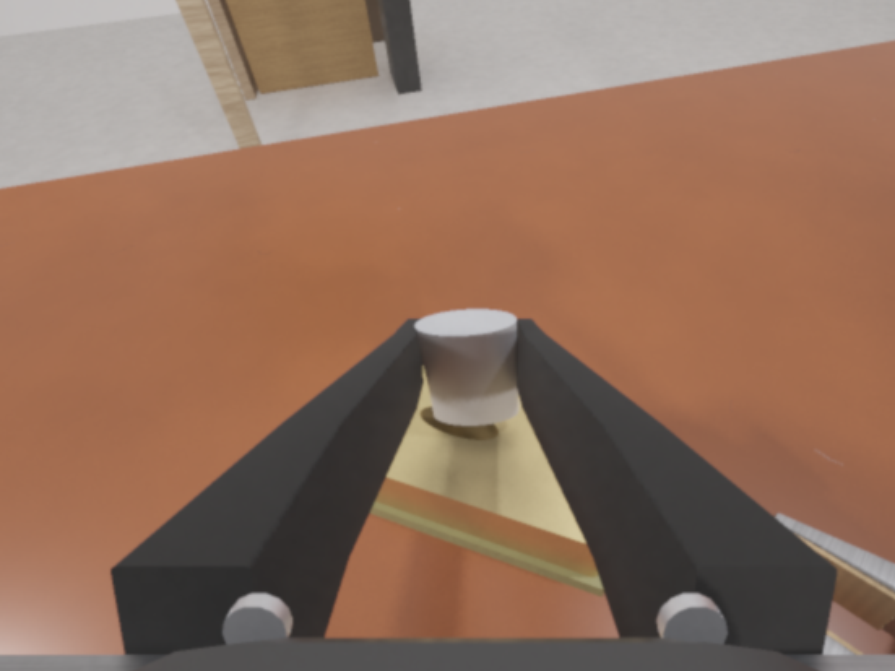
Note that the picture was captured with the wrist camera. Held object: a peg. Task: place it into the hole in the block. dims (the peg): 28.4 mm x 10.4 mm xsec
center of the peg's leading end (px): [476, 412]
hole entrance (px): [458, 422]
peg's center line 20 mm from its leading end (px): [471, 372]
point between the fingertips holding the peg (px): [469, 351]
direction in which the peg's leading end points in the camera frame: [0.08, 0.76, 0.64]
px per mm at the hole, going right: 2.9
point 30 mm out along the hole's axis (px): [453, 364]
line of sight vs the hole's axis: 35 degrees
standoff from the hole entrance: 7.9 mm
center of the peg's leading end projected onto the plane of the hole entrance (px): [476, 426]
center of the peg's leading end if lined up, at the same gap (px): [457, 408]
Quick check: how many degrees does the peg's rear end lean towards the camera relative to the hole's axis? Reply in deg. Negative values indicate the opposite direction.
-1
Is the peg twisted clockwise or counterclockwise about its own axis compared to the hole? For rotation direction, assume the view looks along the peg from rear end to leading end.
counterclockwise
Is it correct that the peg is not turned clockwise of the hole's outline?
Yes
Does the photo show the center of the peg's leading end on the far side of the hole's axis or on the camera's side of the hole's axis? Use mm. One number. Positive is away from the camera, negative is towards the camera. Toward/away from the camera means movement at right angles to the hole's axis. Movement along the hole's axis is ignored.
-2.0
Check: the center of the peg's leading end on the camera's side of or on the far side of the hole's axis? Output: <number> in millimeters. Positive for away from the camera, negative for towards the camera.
-2.0
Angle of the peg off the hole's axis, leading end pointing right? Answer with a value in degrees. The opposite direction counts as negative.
3
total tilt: 3 degrees
